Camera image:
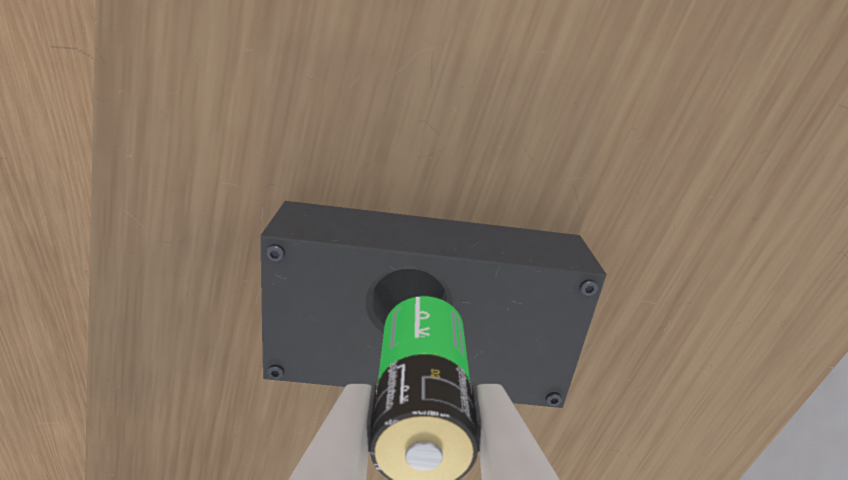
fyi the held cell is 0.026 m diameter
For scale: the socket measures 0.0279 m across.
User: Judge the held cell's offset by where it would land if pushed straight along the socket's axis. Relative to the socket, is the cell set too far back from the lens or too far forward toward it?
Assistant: Too far forward toward the lens, 2 mm.

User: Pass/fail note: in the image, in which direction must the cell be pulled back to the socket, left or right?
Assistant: Left

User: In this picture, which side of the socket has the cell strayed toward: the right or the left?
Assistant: It has strayed toward the right.

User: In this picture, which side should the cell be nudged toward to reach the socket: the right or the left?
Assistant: It should be nudged toward the left.
